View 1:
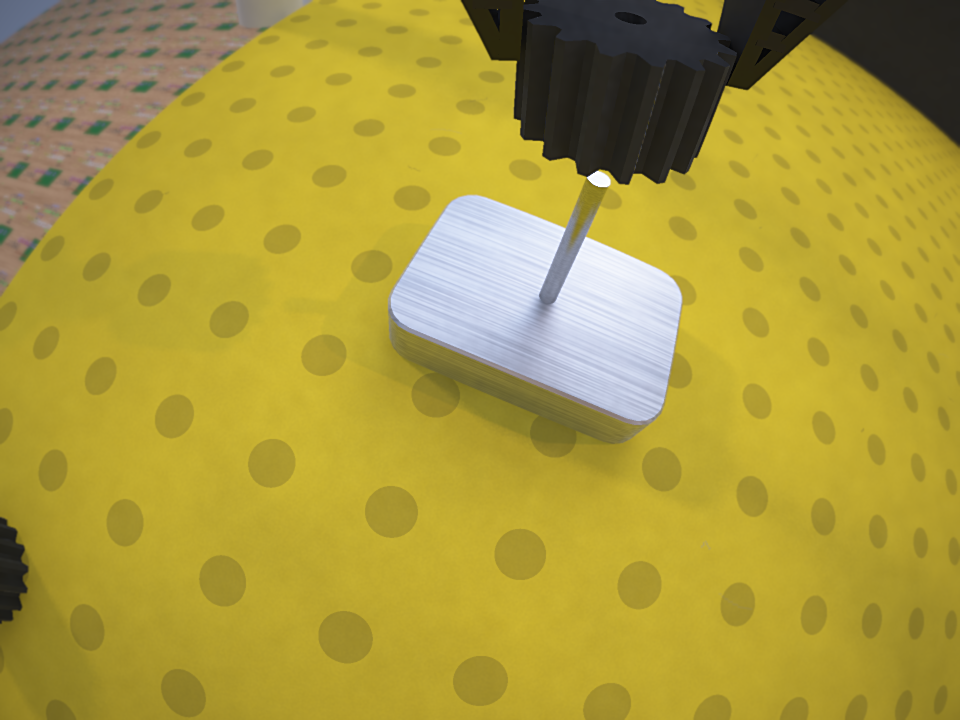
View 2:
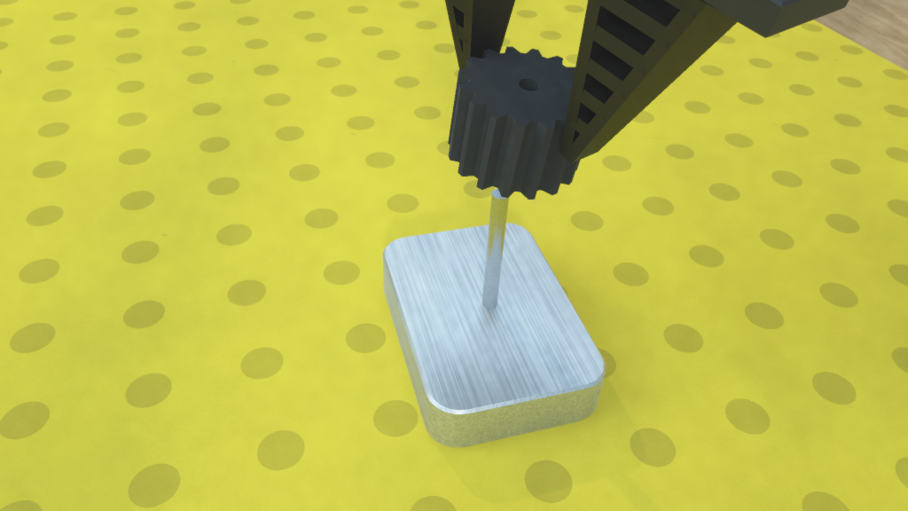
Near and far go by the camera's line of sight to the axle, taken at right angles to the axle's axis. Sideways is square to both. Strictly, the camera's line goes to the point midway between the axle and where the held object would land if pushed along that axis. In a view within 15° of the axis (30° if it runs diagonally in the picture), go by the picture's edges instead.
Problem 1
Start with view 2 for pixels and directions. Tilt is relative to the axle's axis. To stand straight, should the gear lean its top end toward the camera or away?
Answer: away
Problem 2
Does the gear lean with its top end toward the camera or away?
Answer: toward
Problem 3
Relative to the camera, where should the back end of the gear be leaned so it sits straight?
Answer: Away from the camera
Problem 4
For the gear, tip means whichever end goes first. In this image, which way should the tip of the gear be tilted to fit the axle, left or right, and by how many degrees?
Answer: Right, 6 degrees
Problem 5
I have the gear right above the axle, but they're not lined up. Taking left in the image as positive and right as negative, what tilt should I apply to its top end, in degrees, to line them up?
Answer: 6°
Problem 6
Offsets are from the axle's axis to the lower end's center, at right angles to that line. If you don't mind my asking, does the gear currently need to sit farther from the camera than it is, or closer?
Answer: farther
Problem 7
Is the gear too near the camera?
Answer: Yes
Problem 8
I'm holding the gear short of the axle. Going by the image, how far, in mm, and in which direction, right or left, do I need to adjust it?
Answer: 2.1 mm, left
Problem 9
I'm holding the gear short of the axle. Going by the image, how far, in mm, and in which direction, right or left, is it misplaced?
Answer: 2.1 mm, right
